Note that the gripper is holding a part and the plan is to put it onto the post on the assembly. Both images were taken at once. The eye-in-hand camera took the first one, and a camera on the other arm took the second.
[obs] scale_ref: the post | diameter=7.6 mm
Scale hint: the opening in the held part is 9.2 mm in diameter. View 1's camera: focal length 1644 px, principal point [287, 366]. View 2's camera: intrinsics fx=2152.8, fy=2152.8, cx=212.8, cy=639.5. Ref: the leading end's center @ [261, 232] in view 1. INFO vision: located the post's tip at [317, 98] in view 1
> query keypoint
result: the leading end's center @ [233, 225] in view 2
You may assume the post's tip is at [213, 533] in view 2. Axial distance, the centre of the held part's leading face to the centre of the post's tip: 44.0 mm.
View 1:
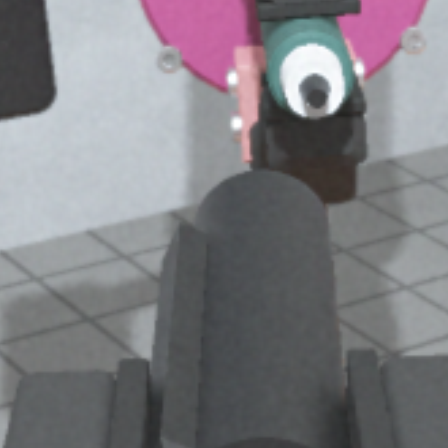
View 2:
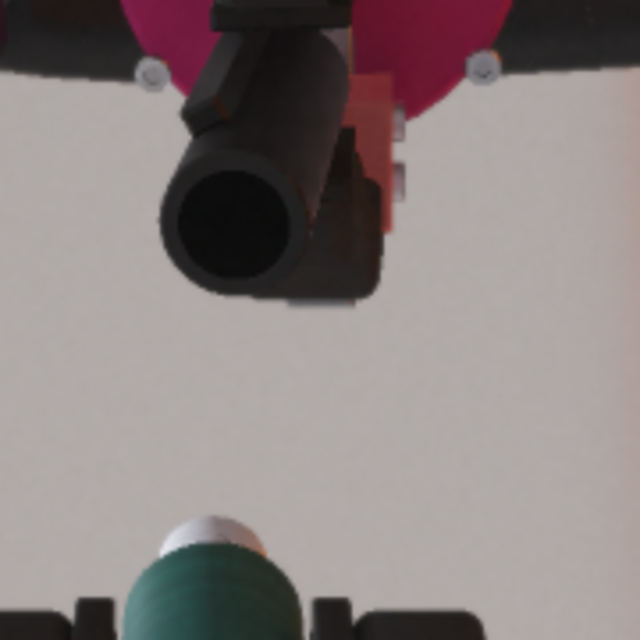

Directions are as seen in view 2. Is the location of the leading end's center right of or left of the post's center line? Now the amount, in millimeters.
right, 1.8 mm
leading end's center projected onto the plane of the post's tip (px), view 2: [239, 423]

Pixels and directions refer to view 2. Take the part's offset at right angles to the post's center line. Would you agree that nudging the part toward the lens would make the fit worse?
Yes

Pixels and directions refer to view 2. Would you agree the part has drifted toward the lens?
Yes
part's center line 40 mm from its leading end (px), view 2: [282, 98]

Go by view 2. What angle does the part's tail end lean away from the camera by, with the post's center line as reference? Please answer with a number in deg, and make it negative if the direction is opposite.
-2

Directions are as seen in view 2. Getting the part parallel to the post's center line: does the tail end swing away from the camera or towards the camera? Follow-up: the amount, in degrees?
away, 2 degrees

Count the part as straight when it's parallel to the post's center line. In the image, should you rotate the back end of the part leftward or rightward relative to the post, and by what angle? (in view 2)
Leftward, 7°

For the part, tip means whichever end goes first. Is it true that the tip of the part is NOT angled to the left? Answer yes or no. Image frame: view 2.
no
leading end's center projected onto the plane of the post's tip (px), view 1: [252, 118]
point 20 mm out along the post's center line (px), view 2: [213, 421]
